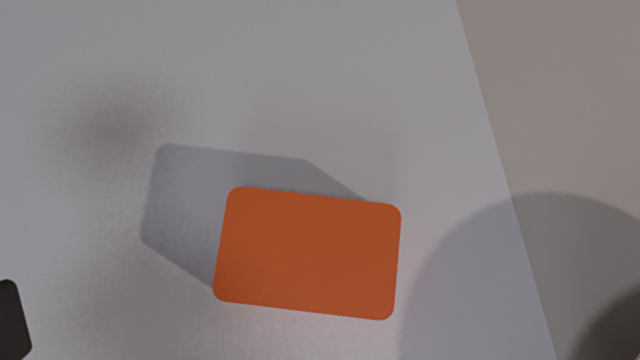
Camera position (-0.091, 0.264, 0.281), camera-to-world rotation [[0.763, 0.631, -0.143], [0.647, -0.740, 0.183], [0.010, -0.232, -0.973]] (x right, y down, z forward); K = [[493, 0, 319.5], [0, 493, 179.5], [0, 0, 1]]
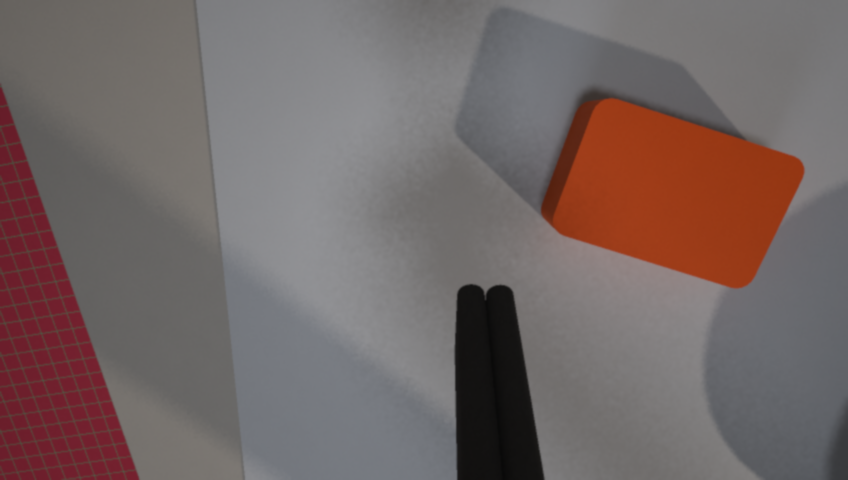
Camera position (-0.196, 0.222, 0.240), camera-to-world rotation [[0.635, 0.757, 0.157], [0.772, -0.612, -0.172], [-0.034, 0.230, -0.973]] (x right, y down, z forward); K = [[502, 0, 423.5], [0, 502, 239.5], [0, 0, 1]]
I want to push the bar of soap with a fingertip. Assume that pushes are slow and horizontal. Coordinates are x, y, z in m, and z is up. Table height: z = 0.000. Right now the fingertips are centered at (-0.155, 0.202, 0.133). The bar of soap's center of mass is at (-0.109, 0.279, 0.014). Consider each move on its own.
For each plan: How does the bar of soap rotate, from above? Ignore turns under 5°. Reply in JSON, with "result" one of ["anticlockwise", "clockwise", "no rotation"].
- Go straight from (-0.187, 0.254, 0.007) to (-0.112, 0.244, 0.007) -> {"result": "anticlockwise"}
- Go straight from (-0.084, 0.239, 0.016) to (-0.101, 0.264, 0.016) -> {"result": "no rotation"}
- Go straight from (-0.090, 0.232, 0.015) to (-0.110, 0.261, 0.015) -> {"result": "clockwise"}
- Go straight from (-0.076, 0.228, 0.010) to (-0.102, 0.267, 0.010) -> {"result": "no rotation"}
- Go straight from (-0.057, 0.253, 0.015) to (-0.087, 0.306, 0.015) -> {"result": "anticlockwise"}
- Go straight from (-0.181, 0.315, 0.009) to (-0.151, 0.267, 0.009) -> {"result": "anticlockwise"}
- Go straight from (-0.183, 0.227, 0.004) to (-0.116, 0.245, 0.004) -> {"result": "anticlockwise"}
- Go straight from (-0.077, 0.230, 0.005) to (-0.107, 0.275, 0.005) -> {"result": "no rotation"}
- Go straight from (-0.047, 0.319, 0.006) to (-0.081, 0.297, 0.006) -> {"result": "no rotation"}
